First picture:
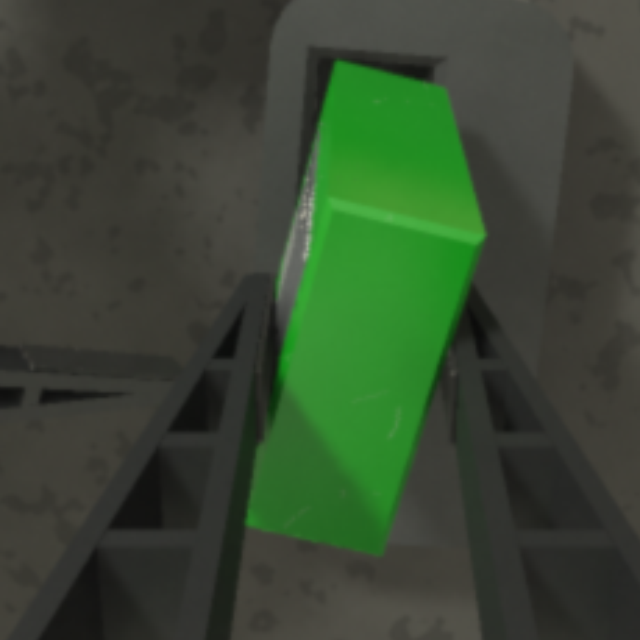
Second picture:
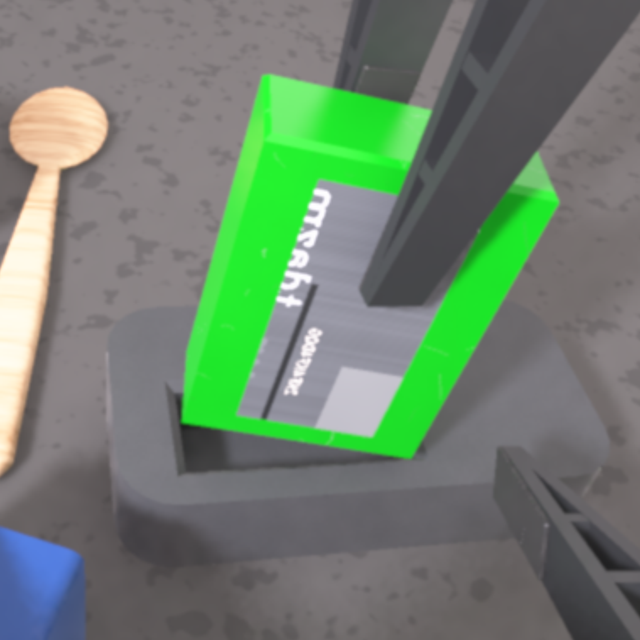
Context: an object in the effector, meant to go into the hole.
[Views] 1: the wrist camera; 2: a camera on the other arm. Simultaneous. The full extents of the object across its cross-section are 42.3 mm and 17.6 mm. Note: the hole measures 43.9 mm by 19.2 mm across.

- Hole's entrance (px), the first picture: (365,193)
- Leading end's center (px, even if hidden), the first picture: (356,195)
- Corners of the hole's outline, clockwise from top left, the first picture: (318,58), (435,68), (410,323), (297,314)
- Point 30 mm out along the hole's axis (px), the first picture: (368,246)
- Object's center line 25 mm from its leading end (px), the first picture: (356,259)
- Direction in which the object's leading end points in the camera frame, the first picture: [0.00, -0.30, 0.95]
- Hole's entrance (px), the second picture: (294,419)
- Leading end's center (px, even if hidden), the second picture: (295,407)
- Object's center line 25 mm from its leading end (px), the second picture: (335,309)
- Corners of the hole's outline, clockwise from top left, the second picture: (174,386), (389,376), (417,452), (186,467)
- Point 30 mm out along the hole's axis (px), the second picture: (322,305)
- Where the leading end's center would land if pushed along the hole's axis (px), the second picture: (290,426)
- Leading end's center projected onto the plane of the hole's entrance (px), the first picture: (355,186)
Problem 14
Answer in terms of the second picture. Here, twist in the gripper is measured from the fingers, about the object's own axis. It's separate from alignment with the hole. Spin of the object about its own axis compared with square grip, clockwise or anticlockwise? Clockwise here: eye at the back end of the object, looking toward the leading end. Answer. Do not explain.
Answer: Clockwise
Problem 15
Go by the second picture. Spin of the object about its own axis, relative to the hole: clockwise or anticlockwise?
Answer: Clockwise
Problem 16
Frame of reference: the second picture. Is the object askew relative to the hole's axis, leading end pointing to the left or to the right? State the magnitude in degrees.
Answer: 6° left
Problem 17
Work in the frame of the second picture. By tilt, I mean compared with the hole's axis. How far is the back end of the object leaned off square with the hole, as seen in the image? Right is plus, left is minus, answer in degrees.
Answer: 6°
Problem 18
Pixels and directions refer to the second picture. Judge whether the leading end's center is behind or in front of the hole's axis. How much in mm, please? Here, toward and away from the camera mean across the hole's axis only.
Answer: 2 mm in front
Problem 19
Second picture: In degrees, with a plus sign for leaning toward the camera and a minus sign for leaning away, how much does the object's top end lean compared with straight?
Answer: -3°
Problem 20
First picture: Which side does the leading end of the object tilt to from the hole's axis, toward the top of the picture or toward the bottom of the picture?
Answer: Up
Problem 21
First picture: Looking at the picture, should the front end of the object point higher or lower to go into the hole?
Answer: lower
